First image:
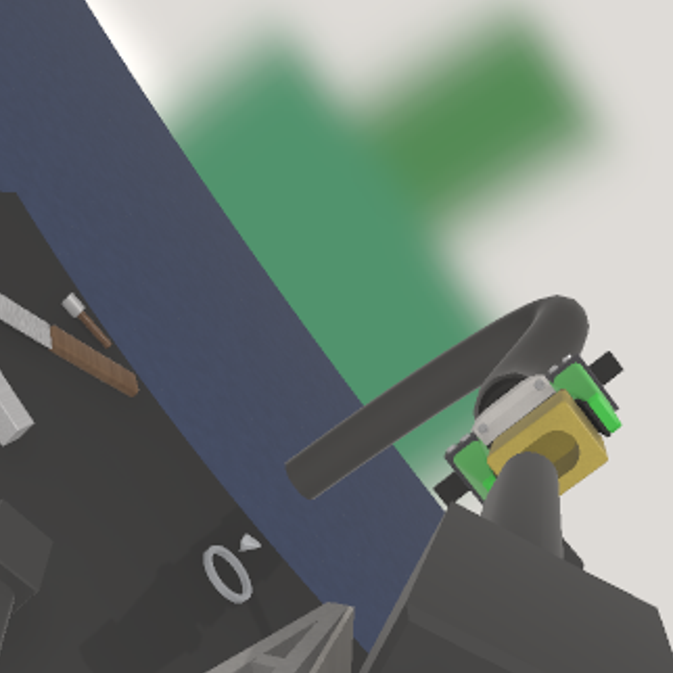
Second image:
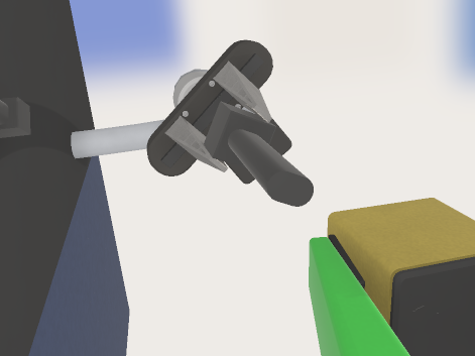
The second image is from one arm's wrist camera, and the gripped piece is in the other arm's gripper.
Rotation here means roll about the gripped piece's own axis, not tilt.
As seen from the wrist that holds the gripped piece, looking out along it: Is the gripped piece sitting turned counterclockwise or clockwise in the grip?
Clockwise
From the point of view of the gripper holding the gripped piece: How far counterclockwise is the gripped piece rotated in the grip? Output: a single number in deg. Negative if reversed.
-21
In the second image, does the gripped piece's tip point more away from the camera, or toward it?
Toward
